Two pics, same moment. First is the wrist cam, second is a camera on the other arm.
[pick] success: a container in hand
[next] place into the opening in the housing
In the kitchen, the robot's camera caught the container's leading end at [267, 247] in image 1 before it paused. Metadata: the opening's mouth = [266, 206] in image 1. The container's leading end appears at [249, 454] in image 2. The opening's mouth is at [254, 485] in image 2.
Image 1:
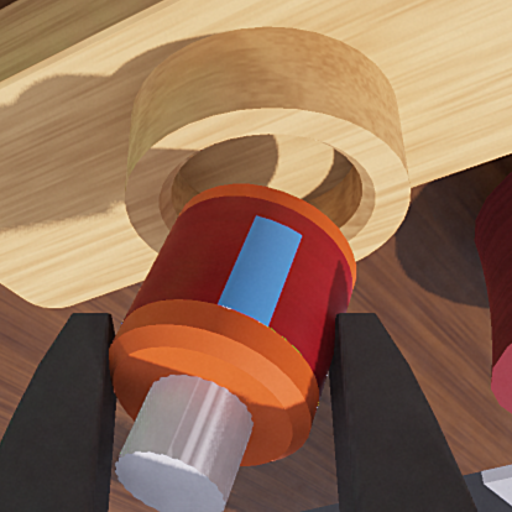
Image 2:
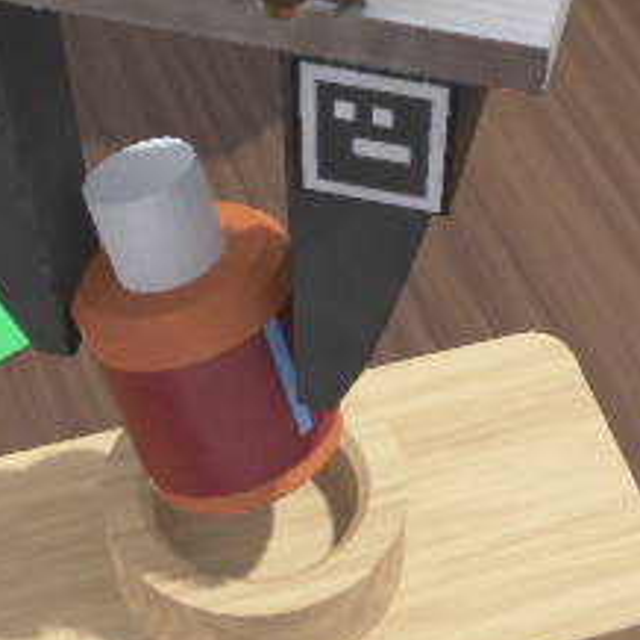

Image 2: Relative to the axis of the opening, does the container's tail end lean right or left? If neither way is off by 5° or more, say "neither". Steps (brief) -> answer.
Leading end at [249, 454]
30 mm back along its center line: [177, 271]
If it were straight, that would be at [235, 299]
The difference has a component of 56.5 px left
At about 7.79 px/mm, that's 56.5 / 7.79 = 7.3 mm
Its tail end leans asin(7.3 / 30) = 14° that way, so its leading end points right
=> left

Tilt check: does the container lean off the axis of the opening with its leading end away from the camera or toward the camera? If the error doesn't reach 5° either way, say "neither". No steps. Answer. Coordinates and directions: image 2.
toward

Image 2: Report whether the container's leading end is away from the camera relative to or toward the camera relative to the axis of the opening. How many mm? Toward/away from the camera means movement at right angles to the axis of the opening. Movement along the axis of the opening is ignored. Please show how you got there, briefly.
Image 2: leading end at [249, 454], opening at [254, 485]
Image 1: leading end at [267, 247], opening at [266, 206]
Let g be the gap along the axis, d the offset away from image 2's camera, and s the offset to the right in image 2
s ≈ -0.4 mm
In image 2 it looks 4.4 mm out along the axis: 0.62 g + 0.78 d = 4.4
In image 1 it looks 6.5 mm out along the axis: 0.8 g - 0.58 d - 0.17 s = 6.5
Solving: g = 7.7 mm, d = -0.5 mm
=> toward, 0.5 mm
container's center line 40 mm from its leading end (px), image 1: [179, 460]
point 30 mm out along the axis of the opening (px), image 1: [272, 372]
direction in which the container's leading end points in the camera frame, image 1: [0.31, -0.66, 0.68]
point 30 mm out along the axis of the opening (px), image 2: [241, 340]
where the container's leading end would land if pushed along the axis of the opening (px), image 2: [252, 488]
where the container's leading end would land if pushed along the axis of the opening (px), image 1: [265, 208]
